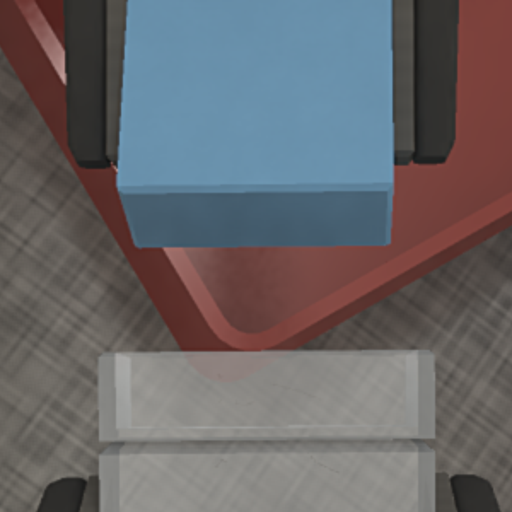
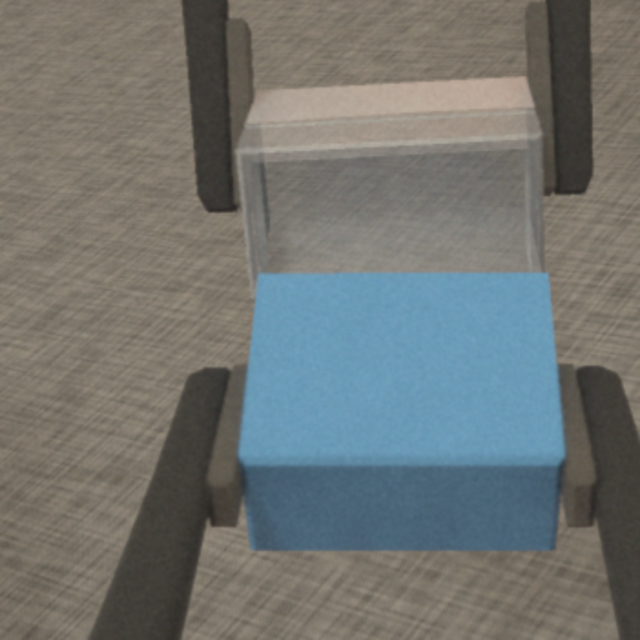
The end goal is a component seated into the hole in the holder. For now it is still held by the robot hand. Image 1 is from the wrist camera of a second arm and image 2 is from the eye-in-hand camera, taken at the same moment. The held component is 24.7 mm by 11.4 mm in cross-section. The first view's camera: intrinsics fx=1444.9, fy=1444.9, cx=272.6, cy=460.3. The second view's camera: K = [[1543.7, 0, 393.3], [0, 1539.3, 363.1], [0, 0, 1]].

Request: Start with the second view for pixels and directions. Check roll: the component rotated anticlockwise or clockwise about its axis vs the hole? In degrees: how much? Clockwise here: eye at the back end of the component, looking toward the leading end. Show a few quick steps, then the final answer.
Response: Across its leading end, its midline runs from (269,317) to (538,317)
Matched to the hole, that would run from (270,322) to (538,312)
So it's rolled about 3° clockwise
So: clockwise, 3°
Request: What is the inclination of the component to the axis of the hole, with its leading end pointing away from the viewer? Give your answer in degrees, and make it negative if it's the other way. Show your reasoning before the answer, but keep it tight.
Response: If it were straight, the component would be seen about 22° from end-on
It's seen about 43° from end-on
Its back end leans 43 - 22 = 21° away from the viewer, so its leading end points toward the viewer
So: -21
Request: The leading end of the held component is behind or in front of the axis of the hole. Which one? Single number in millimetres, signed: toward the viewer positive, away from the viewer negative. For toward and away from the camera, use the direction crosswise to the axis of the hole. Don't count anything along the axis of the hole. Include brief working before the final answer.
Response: The second view: leading end at (403,317), hole at (393,219)
The first view: leading end at (258,220), hole at (267,354)
Let g be the gap along the axis, d the offset away from the second view's camera, and s the offset to the right in the second view
s ≈ 1.1 mm
In the second view it looks 8.6 mm out along the axis: 0.32 g + 0.95 d - 0.01 s = 8.6
In the first view it looks 12.3 mm out along the axis: 1.0 g - 0.04 d = 12.3
Solving: g = 12.5 mm, d = 4.9 mm
So: -4.9
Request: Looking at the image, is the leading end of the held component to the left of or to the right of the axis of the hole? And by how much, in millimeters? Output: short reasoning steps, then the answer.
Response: Leading end at (403,317), hole at (393,219)
Gap along the axis ≈ 12.6 mm
Pushed straight in, it lands at (404,268)
Its miss has a component of 11.7 px to the right
Scale that way ≈ 10.55 px/mm
Offset = 11.7 / 10.55 = 1.1 mm
So: right, 1.1 mm
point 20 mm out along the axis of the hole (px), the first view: (265,128)
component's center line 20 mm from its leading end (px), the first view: (262,37)
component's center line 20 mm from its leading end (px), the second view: (402,490)
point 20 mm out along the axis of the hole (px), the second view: (391,296)
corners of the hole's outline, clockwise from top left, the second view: (251,163), (528,148), (531,274), (263,288)
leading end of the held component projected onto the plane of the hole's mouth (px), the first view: (259,356)
